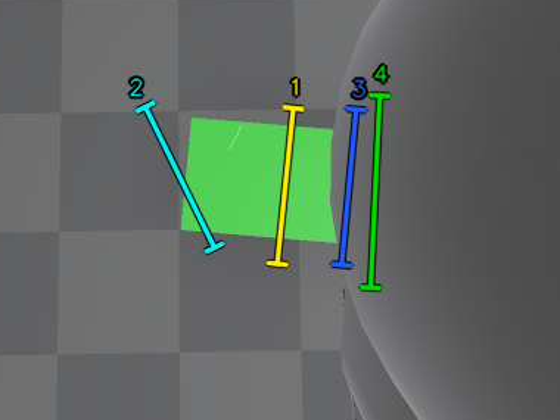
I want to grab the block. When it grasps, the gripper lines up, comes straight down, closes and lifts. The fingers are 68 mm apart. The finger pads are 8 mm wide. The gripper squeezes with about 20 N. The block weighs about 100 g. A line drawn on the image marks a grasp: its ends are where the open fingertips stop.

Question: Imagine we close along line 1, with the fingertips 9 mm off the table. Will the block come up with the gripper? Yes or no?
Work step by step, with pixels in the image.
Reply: Open fingertips: (277, 263) and (293, 108)
Way in: clear.
The fingers overlap it by 25 mm from their tips.
Width at the pads: 42 mm
Once gripped, the pads press on it head-on.
Weight: about 100 g
Center of mass: (285, 182), 1 mm horizontally from the middle of where it's gripped
The pads can hold that.
Answer: Yes
